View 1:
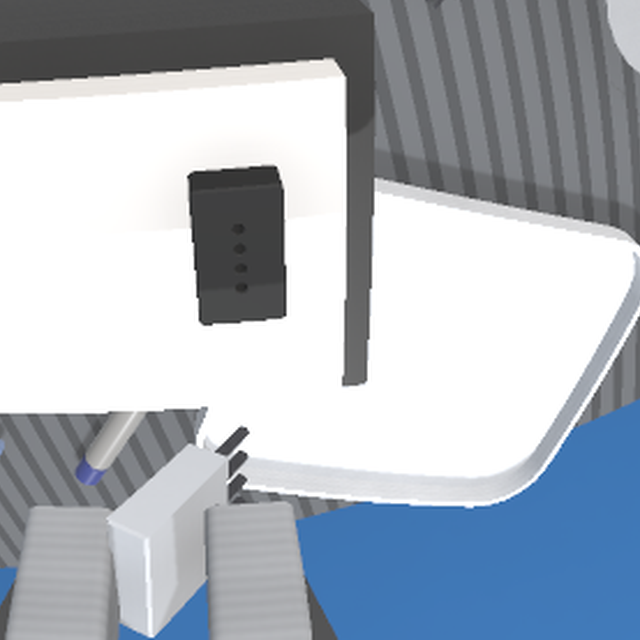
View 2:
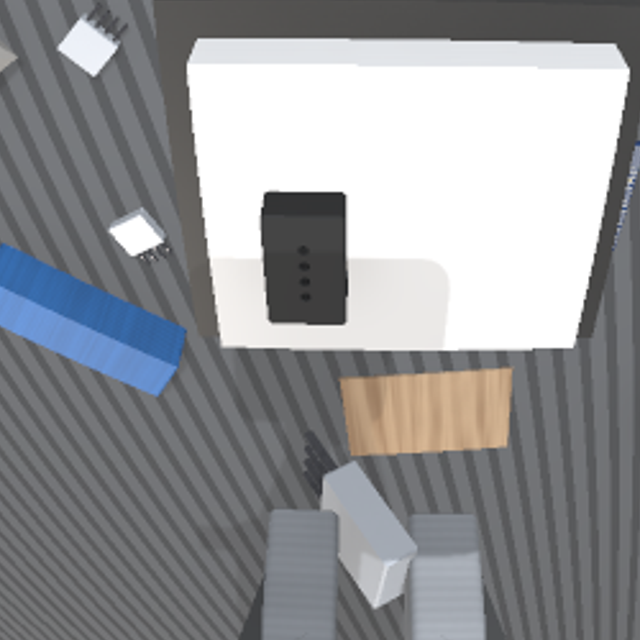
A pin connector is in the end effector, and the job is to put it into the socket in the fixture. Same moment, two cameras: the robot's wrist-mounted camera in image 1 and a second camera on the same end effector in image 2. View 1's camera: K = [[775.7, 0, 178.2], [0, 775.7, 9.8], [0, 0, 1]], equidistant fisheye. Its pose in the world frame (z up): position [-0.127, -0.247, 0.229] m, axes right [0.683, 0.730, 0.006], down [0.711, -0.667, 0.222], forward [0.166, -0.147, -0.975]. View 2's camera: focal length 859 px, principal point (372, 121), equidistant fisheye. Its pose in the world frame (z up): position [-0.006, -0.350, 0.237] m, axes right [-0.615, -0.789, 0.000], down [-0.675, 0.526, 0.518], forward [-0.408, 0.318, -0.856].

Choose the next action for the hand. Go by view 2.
Tilt the pin connector's tail end 33° left and 6° towards the camera, pivoting on its tip. Roll it 2° counterclockwise, as seen from its tail end. Shift the pin connector 2.5 mm left and 3.5 mm away from the camera. Then push it straight in.
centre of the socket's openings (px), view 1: (240, 259)
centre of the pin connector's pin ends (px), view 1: (242, 467)
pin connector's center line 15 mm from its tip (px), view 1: (166, 546)
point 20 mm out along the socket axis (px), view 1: (251, 338)
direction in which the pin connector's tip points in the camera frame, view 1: [0.54, -0.09, 0.84]
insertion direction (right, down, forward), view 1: [-0.01, -0.22, 0.98]
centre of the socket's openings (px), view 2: (304, 274)
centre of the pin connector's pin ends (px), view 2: (307, 454)
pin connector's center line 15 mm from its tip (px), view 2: (368, 542)
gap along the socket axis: 39.9 mm
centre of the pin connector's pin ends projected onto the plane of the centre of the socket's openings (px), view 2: (321, 260)
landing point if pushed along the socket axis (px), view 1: (222, 279)
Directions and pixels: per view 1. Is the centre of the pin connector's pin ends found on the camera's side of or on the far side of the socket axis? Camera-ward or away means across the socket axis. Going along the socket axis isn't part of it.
far side
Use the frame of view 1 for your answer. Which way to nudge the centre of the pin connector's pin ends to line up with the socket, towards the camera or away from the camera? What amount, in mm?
3.1 mm towards
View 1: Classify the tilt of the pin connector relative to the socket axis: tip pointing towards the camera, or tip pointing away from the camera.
away
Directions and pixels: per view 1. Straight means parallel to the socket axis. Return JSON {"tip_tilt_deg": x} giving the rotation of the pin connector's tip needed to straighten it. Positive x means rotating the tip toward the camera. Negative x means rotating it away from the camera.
{"tip_tilt_deg": 11}
